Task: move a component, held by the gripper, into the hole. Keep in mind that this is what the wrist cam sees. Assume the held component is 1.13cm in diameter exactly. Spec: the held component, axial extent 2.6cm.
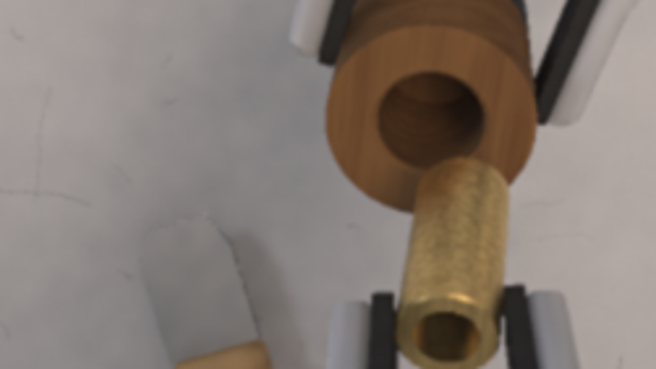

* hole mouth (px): (430, 124)
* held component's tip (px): (463, 197)
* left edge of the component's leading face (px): (417, 193)
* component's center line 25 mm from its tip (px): (447, 330)
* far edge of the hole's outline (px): (429, 172)
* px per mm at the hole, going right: 8.0
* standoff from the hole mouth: 9.6 mm
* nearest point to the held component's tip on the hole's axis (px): (428, 160)
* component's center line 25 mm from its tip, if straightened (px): (461, 316)
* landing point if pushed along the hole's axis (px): (464, 159)

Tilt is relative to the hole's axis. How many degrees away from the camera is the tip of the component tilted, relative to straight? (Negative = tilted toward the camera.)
-5°

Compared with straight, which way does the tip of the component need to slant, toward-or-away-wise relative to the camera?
Away from the camera

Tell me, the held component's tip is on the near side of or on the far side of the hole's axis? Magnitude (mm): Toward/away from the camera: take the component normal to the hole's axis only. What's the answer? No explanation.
far side, 4.8 mm

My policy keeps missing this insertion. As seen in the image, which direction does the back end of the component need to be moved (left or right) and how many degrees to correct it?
Right, 3 degrees

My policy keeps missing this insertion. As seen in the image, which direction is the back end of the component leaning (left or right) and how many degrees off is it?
Left, 3 degrees
